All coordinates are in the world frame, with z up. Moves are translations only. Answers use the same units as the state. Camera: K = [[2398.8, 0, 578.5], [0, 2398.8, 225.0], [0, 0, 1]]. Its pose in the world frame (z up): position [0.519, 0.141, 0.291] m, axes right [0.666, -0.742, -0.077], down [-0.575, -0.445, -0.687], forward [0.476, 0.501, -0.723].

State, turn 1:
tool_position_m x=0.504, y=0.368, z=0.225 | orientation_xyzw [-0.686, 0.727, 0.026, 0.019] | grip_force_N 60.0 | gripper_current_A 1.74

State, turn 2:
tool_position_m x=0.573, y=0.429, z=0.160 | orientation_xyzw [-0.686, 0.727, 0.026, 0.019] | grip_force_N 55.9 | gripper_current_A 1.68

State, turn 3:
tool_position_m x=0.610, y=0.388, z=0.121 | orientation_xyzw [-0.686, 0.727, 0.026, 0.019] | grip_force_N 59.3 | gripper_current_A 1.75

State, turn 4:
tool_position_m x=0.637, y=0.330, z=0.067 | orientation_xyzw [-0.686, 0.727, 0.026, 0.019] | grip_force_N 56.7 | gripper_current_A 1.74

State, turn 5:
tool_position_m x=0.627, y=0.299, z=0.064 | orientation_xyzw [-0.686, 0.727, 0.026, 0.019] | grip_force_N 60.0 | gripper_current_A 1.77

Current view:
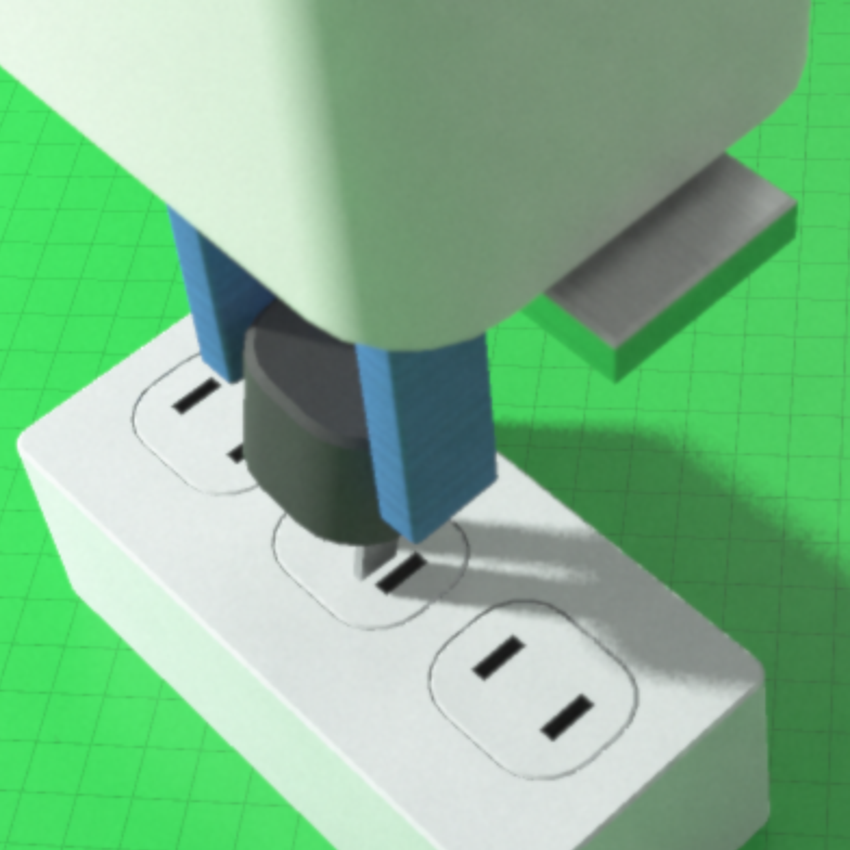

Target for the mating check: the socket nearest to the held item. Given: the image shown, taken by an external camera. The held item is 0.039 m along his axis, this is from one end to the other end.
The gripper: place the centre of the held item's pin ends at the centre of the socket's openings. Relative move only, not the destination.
x=0.002, y=-0.002, z=-0.003
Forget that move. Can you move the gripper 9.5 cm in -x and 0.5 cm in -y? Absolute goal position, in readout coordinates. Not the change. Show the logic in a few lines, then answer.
Now at x=0.627, y=0.299, z=0.064
Move by x=-0.095, y=-0.005, z=0.000
x: 0.627 - 0.095 = 0.532
y: 0.299 - 0.005 = 0.294
z: 0.064 + 0.000 = 0.064
Answer: x=0.532, y=0.294, z=0.064
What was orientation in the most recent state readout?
[-0.686, 0.727, 0.026, 0.019]
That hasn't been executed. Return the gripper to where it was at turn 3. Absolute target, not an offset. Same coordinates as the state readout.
x=0.610, y=0.388, z=0.121
